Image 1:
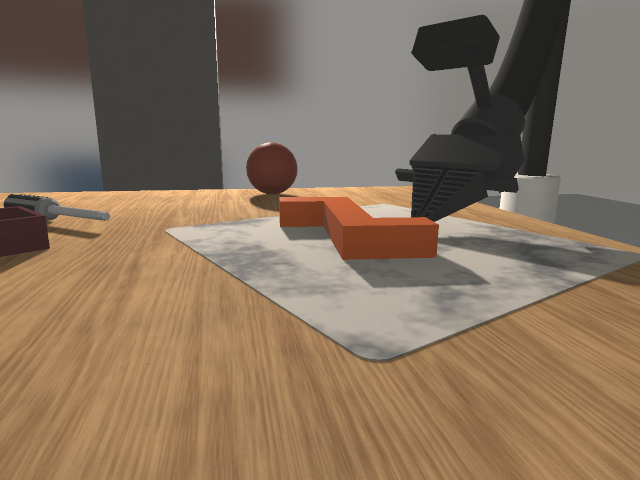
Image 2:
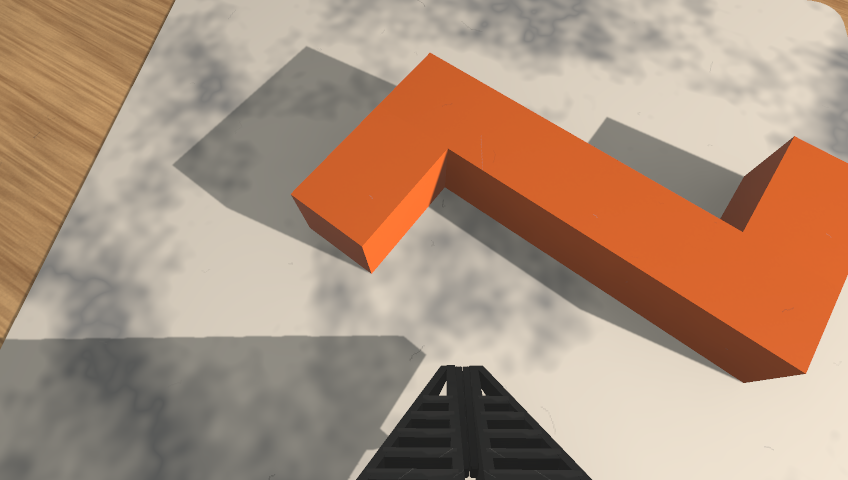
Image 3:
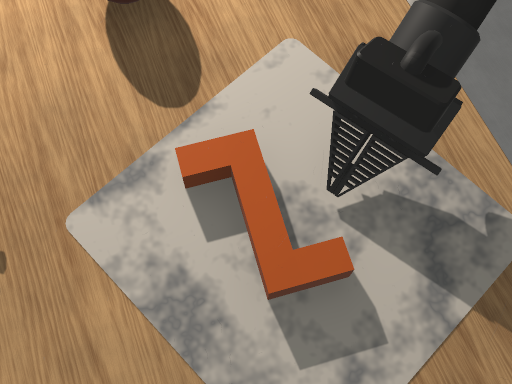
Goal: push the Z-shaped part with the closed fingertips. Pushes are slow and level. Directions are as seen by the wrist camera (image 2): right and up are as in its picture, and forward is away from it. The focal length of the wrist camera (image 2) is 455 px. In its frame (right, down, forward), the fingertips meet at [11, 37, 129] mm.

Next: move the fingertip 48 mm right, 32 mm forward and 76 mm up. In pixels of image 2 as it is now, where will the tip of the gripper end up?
[589, 130]

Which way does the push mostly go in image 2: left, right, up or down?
up

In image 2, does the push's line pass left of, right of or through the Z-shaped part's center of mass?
Left of it

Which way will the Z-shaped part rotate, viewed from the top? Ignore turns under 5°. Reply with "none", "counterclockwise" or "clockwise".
clockwise
